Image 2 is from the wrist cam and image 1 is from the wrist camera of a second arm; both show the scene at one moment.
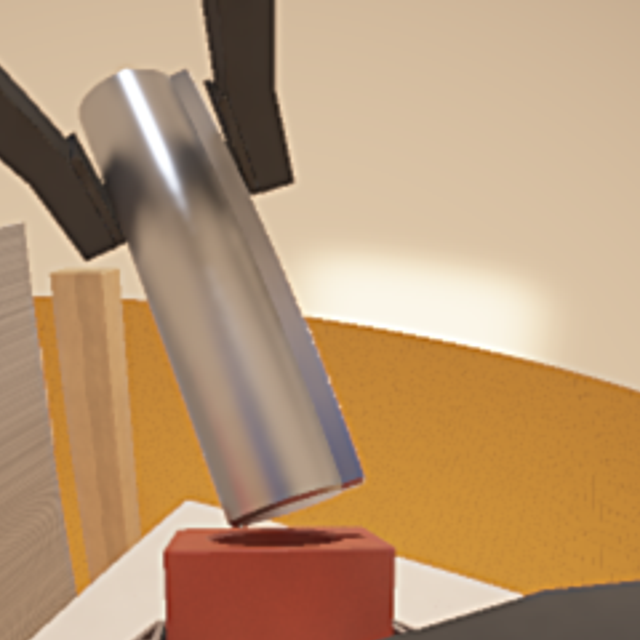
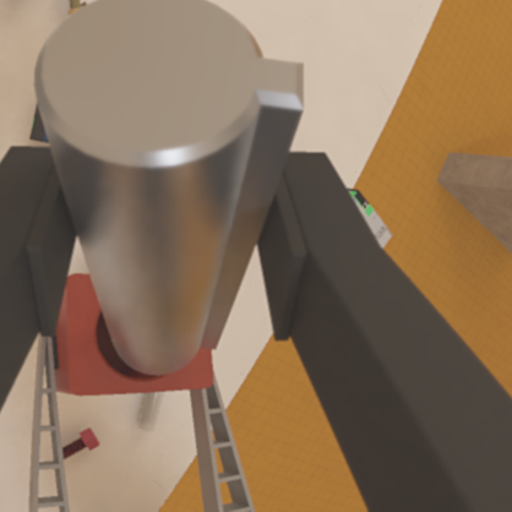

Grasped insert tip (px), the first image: (288,509)
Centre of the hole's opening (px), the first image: (275,536)
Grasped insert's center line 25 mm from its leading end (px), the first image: (253,410)
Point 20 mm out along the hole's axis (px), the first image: (274,451)
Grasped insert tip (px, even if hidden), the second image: (157,331)
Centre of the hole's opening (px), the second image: (142,333)
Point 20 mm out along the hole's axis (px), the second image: (161,327)
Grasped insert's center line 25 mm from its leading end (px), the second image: (156,309)
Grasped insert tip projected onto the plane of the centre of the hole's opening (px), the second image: (151,333)
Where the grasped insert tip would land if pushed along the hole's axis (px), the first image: (288,536)
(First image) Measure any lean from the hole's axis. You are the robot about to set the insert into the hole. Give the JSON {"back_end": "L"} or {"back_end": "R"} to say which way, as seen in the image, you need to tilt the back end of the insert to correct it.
{"back_end": "R"}
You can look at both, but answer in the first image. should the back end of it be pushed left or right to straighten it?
right
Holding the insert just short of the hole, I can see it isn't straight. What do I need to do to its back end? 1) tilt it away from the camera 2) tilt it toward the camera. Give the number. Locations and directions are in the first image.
2
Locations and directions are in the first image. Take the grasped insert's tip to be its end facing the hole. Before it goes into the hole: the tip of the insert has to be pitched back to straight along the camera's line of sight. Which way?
Away from the lens
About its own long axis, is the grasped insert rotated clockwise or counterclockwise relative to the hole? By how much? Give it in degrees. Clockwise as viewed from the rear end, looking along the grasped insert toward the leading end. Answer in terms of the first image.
Clockwise, 13°
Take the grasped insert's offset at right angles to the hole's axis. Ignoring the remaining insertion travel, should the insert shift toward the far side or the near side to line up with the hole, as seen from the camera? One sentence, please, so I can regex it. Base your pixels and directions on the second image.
It should shift toward the near side.
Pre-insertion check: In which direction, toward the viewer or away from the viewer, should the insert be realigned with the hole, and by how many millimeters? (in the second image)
Toward the viewer, 3.0 mm
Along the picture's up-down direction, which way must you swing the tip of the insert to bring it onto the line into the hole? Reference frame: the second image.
Upward
